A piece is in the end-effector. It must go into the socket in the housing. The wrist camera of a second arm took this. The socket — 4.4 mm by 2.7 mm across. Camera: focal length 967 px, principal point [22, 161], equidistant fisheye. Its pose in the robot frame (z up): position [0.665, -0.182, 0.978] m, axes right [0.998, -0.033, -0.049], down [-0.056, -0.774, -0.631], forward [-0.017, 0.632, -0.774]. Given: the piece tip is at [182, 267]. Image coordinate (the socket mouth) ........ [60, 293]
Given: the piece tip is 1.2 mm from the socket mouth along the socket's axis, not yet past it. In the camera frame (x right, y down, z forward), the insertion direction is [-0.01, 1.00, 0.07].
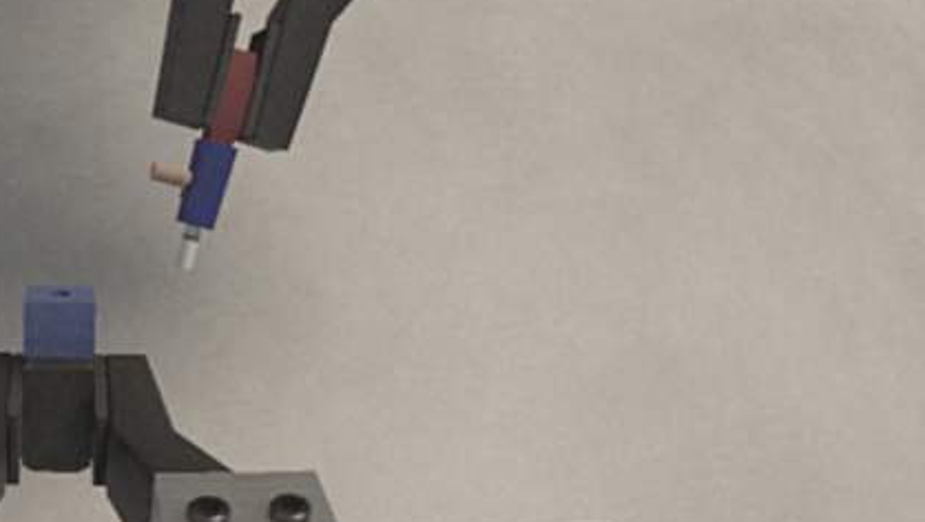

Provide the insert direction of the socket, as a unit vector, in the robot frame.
[-0.07, -0.73, -0.68]
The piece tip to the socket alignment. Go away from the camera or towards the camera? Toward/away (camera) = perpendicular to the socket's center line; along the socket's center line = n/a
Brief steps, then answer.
Tip at [182, 267], socket at [60, 293]
Gap along the axis ≈ 1.2 mm
Pushed straight in, it lands at [182, 275]
Its miss has a component of 21.4 px away from the camera
Scale that way ≈ 1.36 px/mm
Offset = 21.4 / 1.36 = 15.7 mm
Answer: towards
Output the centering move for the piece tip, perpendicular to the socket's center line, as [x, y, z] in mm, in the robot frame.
[-18.4, -8.6, 11.1]
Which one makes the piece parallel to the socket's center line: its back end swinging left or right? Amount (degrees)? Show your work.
Tip at [182, 267]
30 mm back along its center line: [235, 72]
If it were straight, that would be at [187, 63]
The difference has a component of 49.9 px right
At about 6.73 px/mm, that's 49.9 / 6.73 = 7.4 mm
Its back end leans asin(7.4 / 30) = 14° that way, so its tip points left
Answer: 14° left
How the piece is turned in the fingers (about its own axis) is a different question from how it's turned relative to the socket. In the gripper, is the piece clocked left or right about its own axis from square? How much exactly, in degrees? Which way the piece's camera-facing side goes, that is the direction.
Unclear from this view: probably between 26° left and 11° right. A closer look or another angle would help.
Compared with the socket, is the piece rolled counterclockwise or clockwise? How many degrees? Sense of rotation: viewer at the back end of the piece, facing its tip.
Can't tell exactly from this view: somewhere between 22° clockwise and 15° counterclockwise. A closer look or another angle would help.
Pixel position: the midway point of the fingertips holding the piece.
[218, 133]
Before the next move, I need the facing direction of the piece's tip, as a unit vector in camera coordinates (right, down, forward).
[-0.27, 0.96, -0.01]
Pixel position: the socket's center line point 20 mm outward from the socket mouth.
[62, 142]
